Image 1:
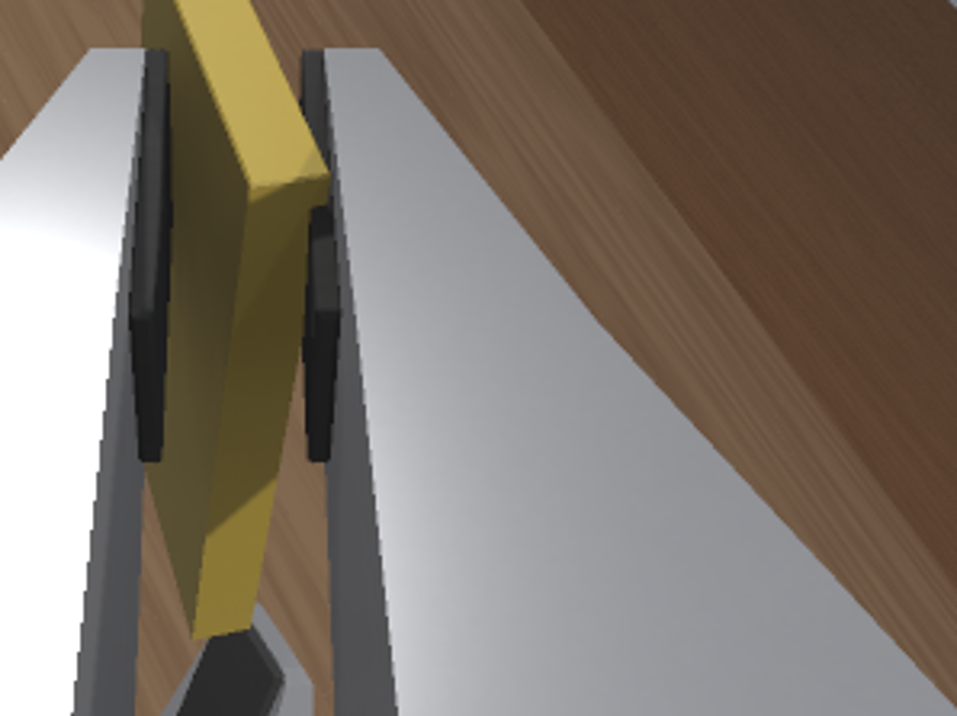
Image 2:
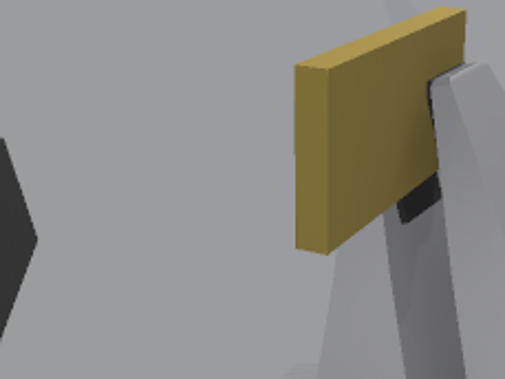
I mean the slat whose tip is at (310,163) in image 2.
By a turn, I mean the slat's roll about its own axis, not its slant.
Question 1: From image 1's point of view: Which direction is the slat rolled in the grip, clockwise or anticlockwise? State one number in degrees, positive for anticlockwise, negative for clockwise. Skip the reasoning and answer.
+15.7
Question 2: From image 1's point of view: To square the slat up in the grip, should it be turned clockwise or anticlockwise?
clockwise
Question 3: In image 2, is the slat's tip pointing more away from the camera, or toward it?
toward
